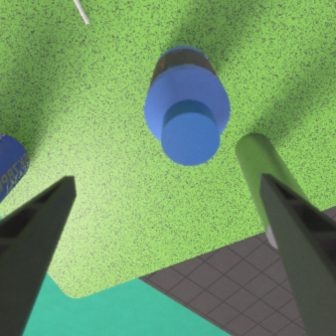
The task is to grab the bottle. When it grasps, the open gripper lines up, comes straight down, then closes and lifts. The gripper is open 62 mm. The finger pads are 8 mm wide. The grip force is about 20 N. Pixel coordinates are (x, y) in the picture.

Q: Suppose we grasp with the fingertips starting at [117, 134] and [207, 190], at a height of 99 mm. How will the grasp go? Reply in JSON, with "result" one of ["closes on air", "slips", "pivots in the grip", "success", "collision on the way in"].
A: {"result": "closes on air"}
